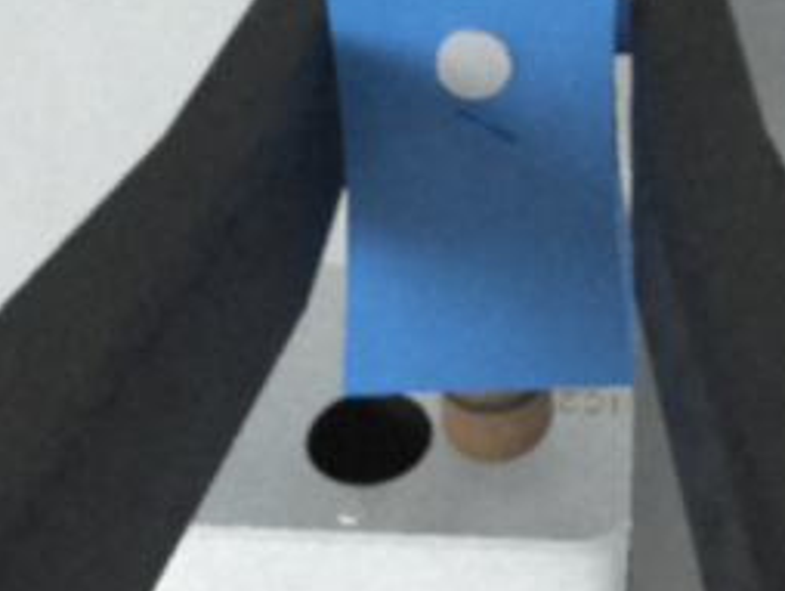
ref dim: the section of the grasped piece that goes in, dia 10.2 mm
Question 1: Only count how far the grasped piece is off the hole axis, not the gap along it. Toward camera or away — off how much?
2.1 mm toward the camera.
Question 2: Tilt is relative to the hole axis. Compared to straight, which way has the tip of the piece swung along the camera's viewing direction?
Away from the camera
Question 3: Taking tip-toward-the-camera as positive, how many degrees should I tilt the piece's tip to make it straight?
2 degrees
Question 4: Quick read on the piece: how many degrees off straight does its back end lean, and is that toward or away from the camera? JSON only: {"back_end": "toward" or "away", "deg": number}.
{"back_end": "toward", "deg": 2}
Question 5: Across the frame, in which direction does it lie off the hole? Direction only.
right
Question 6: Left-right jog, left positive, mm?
11.6 mm
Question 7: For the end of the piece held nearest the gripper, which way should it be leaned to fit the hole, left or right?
right
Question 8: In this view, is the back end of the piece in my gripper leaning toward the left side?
Yes
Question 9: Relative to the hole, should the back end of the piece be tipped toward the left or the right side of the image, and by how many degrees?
Toward the right side, 5 degrees
